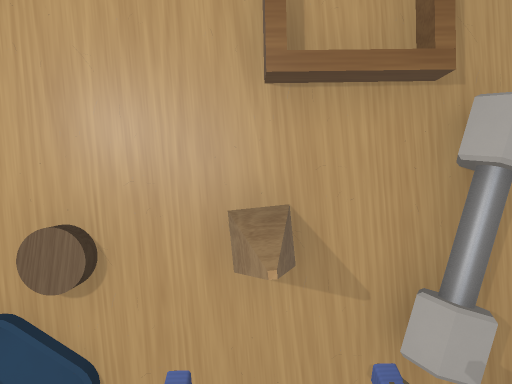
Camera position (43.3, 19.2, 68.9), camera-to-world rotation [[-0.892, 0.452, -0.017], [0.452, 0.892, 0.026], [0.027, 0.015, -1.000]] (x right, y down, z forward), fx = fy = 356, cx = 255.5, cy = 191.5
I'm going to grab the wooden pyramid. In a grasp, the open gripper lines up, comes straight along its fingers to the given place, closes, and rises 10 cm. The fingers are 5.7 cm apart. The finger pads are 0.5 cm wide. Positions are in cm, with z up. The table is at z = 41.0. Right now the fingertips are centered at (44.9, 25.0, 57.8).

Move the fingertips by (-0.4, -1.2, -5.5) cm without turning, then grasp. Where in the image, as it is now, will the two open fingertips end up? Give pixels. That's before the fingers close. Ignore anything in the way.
(205, 289) and (326, 285)

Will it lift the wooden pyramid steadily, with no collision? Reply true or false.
false

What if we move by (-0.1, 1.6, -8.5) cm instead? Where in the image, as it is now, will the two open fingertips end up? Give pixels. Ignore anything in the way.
(230, 319) and (332, 316)

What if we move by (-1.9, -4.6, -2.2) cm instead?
(190, 216) and (341, 212)

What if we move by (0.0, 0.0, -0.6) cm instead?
(194, 368) and (364, 362)

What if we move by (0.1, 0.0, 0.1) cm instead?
(187, 382) and (369, 375)

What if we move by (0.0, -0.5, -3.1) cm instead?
(198, 326) and (339, 322)

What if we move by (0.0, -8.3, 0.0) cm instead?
(69, 142) and (253, 139)
